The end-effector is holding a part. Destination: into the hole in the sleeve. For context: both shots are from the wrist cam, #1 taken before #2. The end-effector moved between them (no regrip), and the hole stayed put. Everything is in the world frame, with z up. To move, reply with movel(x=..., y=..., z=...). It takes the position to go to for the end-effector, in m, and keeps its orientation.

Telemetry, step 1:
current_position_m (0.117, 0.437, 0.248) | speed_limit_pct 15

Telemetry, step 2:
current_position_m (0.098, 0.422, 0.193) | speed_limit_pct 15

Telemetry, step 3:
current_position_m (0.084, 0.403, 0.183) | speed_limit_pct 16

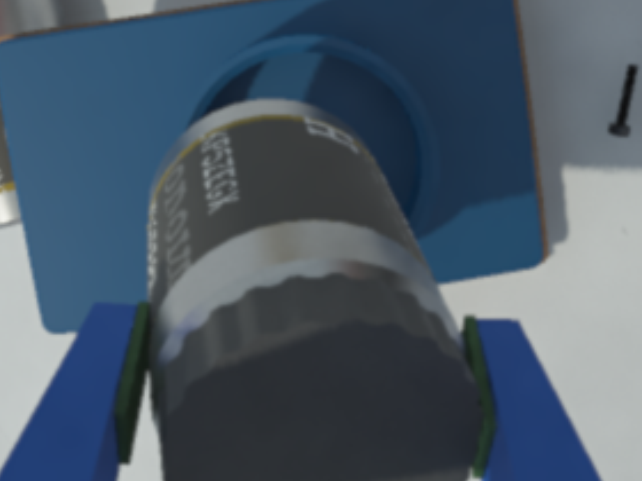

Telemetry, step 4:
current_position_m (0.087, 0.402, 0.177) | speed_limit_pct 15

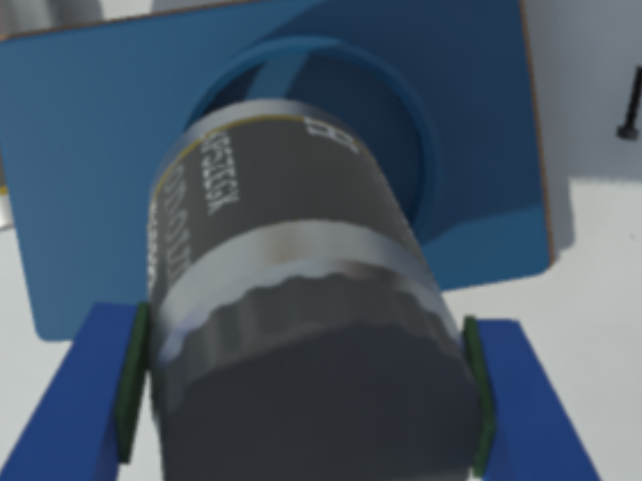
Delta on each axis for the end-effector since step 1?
(-0.030, -0.035, -0.071)
